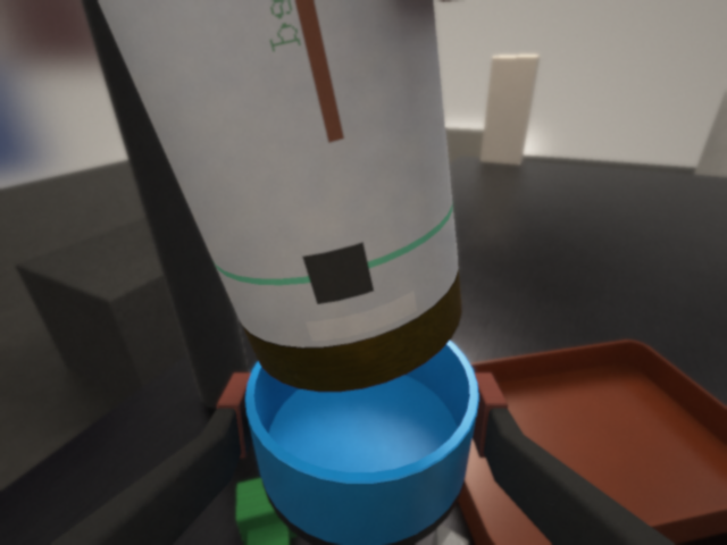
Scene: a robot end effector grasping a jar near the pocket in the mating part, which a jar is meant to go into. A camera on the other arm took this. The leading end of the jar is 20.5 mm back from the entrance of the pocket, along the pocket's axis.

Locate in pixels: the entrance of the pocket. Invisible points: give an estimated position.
[361, 375]
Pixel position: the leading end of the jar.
[356, 317]
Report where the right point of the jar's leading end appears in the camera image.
[452, 300]
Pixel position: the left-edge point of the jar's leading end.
[264, 334]
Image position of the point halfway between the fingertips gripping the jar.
[275, 9]
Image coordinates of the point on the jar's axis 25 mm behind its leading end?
[338, 246]
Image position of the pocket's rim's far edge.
[360, 315]
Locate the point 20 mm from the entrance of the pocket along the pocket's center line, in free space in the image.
[360, 326]
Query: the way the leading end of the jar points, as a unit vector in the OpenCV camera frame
[0.20, 0.85, 0.49]
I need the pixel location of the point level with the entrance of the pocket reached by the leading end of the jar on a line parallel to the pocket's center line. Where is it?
[358, 367]
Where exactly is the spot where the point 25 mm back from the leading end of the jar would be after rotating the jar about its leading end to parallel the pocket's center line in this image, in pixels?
[354, 244]
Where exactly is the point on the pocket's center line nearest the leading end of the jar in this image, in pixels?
[360, 324]
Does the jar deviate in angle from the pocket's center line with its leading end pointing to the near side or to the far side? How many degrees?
far side, 1°
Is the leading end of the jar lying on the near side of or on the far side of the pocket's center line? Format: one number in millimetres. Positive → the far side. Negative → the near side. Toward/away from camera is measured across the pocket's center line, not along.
+3.9
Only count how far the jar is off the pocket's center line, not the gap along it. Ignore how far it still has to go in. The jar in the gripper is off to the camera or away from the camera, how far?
Away from the camera, 3.9 mm.
